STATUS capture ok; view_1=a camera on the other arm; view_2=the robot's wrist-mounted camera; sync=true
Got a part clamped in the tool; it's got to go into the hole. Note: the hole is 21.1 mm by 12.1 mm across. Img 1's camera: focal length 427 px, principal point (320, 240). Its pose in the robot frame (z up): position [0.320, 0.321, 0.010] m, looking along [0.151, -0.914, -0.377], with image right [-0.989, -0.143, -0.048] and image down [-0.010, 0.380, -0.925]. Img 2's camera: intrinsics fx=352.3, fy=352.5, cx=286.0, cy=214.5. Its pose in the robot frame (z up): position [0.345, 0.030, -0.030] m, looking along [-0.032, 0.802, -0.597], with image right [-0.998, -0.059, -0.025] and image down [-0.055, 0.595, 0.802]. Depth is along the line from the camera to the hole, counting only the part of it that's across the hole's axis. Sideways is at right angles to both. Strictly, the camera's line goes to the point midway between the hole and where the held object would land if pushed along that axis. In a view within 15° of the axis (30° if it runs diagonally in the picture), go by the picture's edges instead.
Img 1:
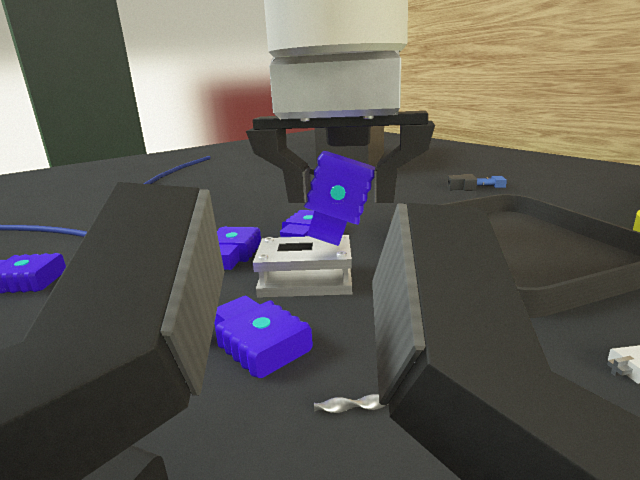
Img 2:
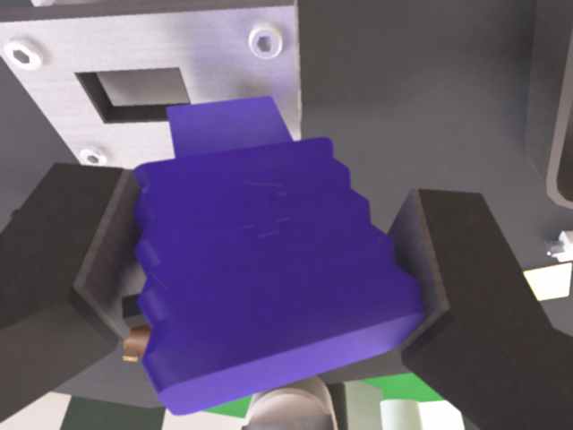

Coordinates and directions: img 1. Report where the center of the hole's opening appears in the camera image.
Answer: (295, 246)

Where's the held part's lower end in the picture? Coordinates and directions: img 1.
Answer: (324, 238)

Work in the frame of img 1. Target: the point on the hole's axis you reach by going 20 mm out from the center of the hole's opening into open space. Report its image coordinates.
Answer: (293, 216)

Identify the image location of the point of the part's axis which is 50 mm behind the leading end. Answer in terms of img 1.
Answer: (348, 160)

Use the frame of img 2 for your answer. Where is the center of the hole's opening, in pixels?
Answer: (138, 97)

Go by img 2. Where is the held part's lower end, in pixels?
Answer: (222, 124)

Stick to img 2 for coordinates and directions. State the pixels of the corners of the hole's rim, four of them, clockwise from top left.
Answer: (77, 74), (177, 69), (194, 118), (105, 122)

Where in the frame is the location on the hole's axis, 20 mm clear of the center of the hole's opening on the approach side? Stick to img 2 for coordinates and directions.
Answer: (108, 164)

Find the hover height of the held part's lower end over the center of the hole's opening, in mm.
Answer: 6.3 mm

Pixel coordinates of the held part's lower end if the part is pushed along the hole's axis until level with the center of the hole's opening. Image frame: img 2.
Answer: (226, 105)

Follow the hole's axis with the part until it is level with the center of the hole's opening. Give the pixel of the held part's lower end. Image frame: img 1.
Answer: (324, 247)

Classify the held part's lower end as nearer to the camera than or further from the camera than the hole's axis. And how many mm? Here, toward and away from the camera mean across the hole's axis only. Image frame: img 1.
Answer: Nearer, 4.1 mm

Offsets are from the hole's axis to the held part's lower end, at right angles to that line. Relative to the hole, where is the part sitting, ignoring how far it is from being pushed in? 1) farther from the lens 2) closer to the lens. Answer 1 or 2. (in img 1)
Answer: 2

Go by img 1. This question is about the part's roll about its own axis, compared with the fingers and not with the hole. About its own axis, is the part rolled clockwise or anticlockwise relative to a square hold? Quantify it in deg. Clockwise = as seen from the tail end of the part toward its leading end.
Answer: Anticlockwise, 1°

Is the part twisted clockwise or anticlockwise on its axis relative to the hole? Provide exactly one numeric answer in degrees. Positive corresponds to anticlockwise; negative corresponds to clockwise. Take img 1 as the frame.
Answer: -8

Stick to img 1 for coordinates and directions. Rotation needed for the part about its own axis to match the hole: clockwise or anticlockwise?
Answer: Anticlockwise

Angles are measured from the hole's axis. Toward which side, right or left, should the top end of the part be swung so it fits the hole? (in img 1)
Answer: left

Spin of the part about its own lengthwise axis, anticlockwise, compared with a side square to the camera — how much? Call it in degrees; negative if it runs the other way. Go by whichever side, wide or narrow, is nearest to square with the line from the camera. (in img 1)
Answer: -2
